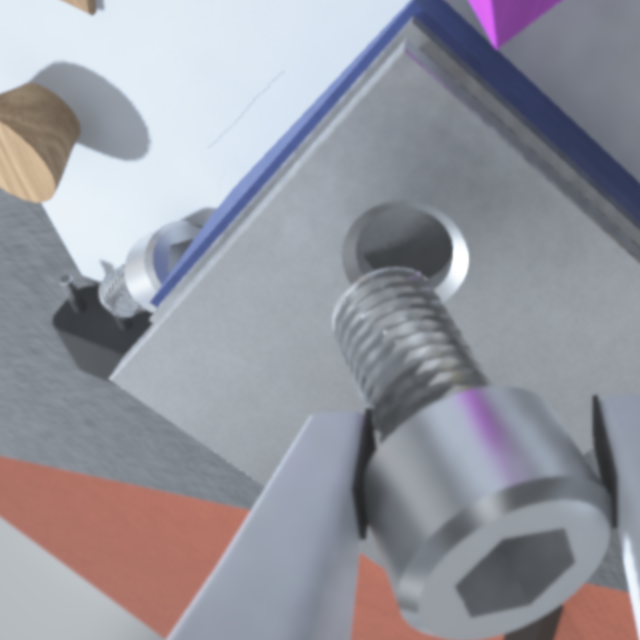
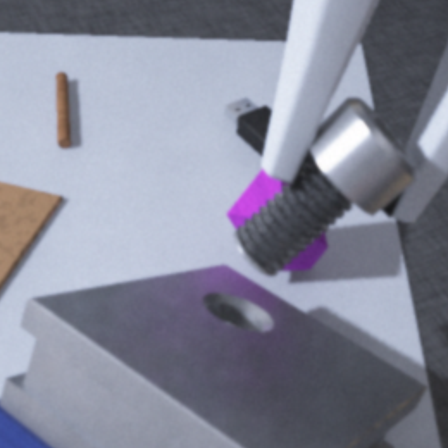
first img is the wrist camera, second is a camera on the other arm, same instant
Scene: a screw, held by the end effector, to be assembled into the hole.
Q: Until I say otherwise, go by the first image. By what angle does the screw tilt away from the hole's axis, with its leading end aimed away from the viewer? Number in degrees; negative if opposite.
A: -8
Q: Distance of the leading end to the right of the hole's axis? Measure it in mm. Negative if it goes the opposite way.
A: -2
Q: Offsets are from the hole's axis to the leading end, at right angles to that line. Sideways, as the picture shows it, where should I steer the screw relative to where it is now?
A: Further right
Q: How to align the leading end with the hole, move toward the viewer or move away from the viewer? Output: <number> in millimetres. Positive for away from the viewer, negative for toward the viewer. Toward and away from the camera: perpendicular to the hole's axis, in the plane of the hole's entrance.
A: -1
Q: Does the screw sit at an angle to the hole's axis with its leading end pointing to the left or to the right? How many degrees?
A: Left, 24 deg
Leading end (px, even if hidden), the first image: [383, 309]
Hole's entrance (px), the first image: [404, 258]
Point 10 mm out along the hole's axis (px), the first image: [400, 287]
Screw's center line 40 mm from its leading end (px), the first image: [498, 537]
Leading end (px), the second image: [253, 254]
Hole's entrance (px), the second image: [238, 311]
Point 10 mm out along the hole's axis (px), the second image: [251, 278]
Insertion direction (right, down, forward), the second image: [-0.37, 0.84, 0.39]
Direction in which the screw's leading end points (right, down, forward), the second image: [-0.71, 0.58, 0.39]
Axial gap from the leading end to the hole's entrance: 17 mm
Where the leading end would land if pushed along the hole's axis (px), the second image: [231, 310]
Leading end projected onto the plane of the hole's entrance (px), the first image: [392, 259]
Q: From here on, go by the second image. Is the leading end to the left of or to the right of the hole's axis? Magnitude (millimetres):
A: Left, 2 mm
